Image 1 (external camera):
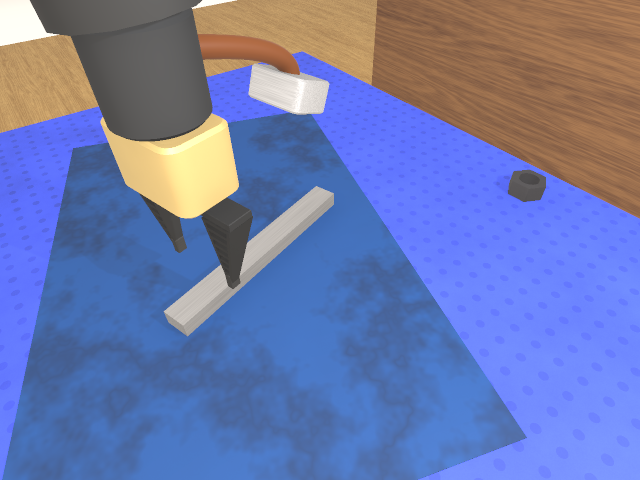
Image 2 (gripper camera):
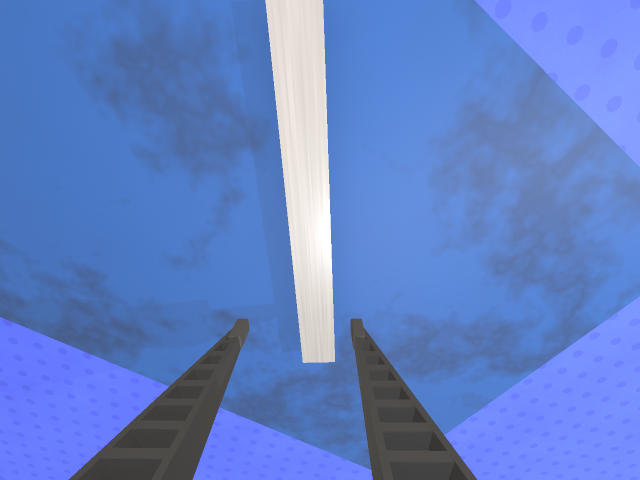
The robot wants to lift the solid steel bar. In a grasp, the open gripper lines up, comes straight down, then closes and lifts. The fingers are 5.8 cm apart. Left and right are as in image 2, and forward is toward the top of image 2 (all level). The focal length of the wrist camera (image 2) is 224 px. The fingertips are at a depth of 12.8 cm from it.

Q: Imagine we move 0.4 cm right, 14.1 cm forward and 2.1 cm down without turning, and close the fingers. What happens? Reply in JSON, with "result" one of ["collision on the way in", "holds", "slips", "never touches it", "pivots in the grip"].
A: {"result": "pivots in the grip"}

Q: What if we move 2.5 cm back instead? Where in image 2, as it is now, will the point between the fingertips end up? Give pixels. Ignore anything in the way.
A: (300, 356)

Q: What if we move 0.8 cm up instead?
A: (298, 334)
